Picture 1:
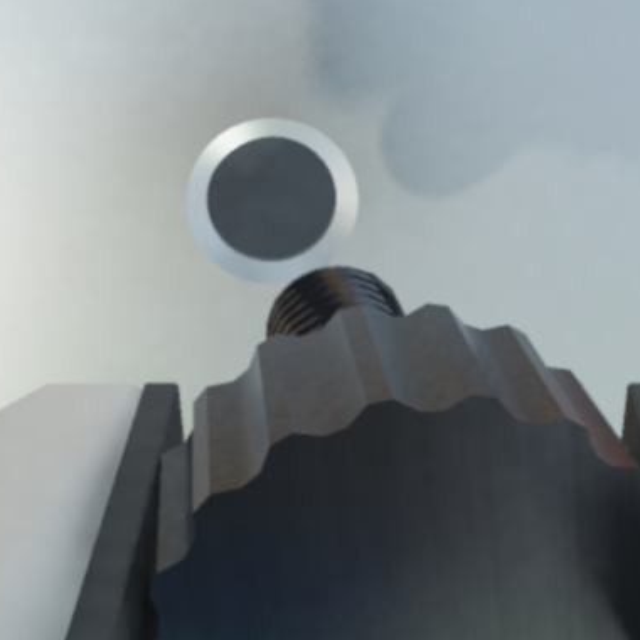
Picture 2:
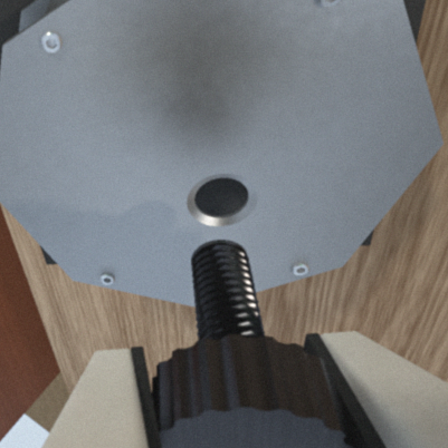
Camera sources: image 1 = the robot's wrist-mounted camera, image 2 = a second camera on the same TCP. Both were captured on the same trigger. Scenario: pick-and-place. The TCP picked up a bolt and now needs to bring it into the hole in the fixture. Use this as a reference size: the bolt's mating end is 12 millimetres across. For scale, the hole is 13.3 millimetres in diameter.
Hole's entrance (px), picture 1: (272, 203)
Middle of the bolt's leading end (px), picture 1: (334, 328)
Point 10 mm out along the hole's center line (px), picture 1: (279, 234)
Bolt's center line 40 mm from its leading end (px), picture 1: (416, 621)
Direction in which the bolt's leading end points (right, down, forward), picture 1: [-0.15, -0.37, 0.92]
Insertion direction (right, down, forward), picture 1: [-0.15, -0.37, 0.92]
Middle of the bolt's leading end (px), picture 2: (218, 258)
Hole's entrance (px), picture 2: (221, 201)
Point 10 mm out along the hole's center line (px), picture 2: (226, 227)
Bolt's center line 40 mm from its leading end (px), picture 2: (246, 442)
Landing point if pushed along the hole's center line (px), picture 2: (208, 189)
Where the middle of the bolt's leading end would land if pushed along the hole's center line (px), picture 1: (308, 237)
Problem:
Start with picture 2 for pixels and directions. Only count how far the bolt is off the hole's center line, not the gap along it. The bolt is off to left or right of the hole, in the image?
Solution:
Left
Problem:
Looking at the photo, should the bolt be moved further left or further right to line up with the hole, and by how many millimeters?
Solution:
Further right, 3 mm
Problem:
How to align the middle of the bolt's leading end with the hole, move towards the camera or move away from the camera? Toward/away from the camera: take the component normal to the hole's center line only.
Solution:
Away
